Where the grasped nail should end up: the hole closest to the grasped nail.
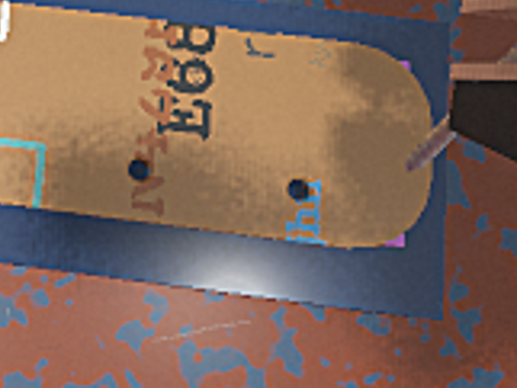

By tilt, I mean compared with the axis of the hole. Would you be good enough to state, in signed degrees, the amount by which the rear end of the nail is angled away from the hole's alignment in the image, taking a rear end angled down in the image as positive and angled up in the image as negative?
-19.8°
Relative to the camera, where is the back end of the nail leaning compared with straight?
Toward the camera
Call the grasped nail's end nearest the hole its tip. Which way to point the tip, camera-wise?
Toward the camera.
